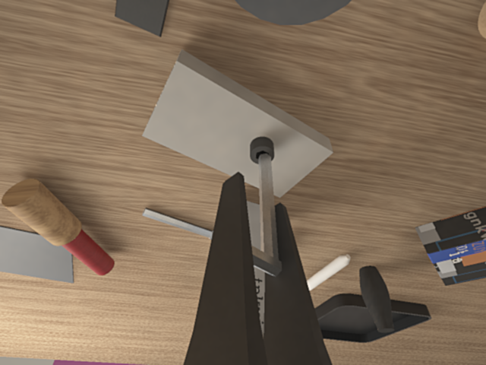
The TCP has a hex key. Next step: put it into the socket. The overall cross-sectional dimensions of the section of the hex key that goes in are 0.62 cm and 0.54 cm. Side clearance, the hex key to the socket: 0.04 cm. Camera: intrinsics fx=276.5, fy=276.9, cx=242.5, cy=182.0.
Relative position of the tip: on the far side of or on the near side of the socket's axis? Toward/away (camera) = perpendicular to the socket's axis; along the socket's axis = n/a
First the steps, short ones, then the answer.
Tip at (264, 157), socket at (262, 155)
Gap along the axis ≈ 0.1 mm
Pushed straight in, it lands at (264, 157)
Its miss has a component of 1.7 px to the far side
Scale that way ≈ 1.53 px/mm
Offset = 1.7 / 1.53 = 1.1 mm
Answer: far side

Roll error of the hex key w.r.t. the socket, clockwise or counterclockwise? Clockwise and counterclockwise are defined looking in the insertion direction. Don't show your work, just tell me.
clockwise

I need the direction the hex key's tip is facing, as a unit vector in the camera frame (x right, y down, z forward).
[0.02, -0.74, 0.68]
